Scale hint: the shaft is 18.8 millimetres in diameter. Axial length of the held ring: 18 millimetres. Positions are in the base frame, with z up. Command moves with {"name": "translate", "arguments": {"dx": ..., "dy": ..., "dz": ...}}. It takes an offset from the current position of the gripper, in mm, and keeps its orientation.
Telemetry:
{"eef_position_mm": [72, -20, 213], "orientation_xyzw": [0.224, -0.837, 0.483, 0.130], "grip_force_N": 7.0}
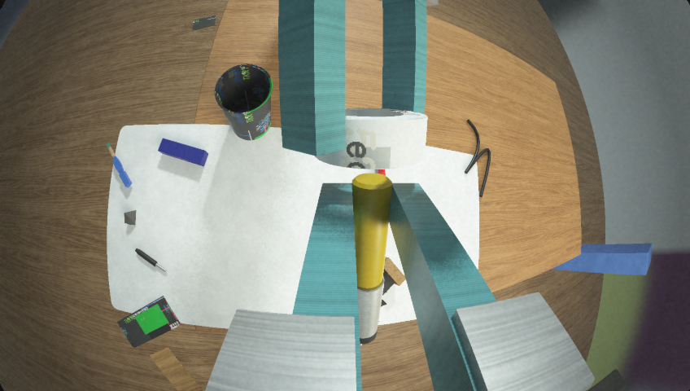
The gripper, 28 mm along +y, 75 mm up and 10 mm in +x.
{"name": "translate", "arguments": {"dx": 10, "dy": 28, "dz": 75}}
